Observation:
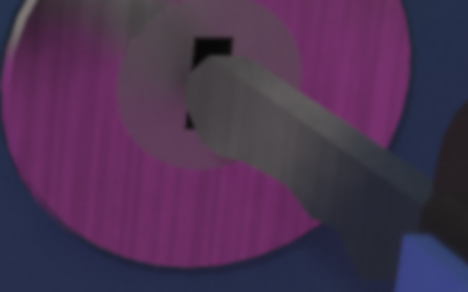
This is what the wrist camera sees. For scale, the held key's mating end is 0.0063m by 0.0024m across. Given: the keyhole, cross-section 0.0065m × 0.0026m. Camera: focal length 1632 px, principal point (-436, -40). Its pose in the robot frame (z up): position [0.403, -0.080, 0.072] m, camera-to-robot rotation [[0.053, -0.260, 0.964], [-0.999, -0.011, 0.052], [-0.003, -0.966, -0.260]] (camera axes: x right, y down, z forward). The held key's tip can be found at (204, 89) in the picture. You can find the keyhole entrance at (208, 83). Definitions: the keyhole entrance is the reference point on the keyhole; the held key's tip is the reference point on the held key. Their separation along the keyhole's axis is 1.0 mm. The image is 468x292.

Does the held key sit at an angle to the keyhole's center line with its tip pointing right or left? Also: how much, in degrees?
0 degrees

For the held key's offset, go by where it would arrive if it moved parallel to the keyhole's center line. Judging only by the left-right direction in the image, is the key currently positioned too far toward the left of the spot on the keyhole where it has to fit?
Yes

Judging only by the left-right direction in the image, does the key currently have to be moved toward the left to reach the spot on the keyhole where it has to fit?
No

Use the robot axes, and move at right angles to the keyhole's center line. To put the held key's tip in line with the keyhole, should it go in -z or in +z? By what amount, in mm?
0.0 mm

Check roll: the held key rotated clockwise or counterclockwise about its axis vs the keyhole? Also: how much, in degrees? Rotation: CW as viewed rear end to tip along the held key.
1 degree clockwise

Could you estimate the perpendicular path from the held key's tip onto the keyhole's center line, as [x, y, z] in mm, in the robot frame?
[0.0, -0.7, 0.0]

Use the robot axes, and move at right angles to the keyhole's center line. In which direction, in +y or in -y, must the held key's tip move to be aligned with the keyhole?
-y

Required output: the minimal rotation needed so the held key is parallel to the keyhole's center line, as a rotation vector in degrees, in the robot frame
[0, -2, 0]

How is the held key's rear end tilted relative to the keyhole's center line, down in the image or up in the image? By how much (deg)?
2 degrees up
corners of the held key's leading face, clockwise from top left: (187, 75), (223, 75), (220, 103), (184, 102)
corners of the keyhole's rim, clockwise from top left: (194, 36), (233, 36), (223, 129), (184, 129)
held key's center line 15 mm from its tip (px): (309, 168)
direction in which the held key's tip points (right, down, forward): [-0.02, -0.22, 0.97]
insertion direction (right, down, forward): [-0.01, -0.26, 0.97]
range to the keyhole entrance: 11.7 cm
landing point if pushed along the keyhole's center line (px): (198, 84)
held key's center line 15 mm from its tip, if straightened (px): (307, 177)
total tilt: 2 degrees
